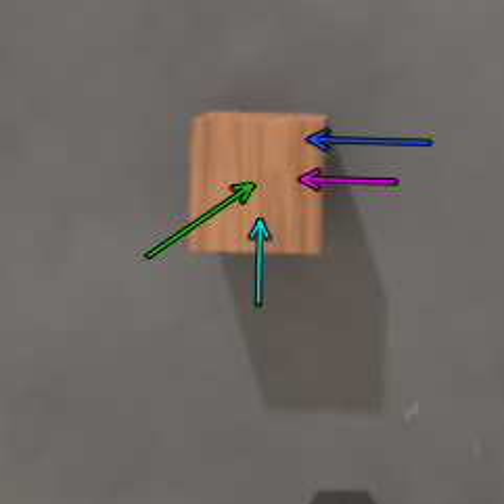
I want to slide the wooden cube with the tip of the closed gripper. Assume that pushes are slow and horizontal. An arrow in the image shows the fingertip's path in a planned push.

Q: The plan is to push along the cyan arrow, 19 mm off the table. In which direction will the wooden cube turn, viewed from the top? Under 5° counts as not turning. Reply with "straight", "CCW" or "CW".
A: straight

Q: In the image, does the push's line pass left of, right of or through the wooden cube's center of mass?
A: Through it

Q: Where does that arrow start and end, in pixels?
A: From (258, 303) to (260, 221)
